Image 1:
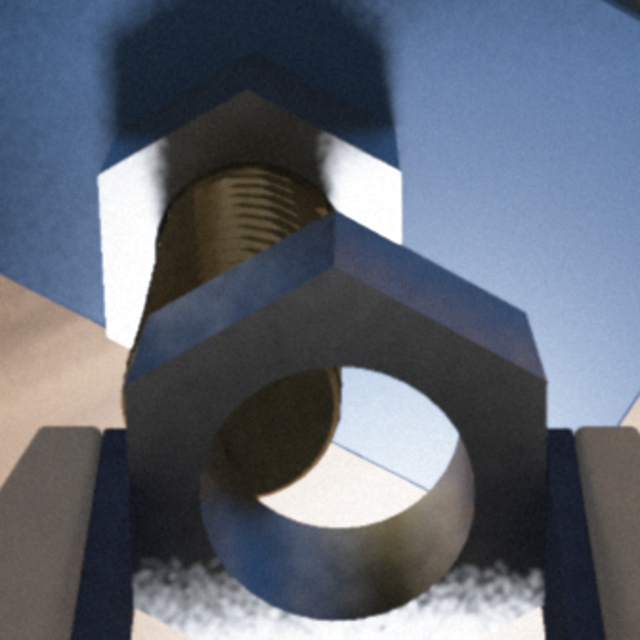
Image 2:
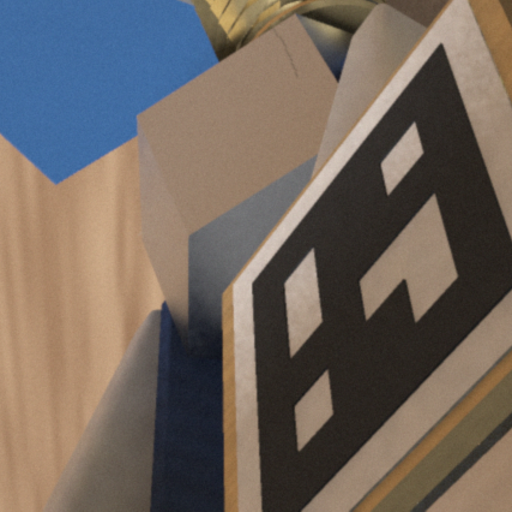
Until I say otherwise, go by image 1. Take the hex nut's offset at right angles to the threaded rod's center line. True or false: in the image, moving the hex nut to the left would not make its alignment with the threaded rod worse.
True
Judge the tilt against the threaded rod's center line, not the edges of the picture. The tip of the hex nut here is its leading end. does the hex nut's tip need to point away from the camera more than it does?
no
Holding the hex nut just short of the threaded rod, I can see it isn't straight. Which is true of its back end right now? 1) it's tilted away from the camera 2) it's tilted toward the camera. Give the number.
2
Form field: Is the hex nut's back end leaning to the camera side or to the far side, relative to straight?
The back end leans 4° to the camera side.
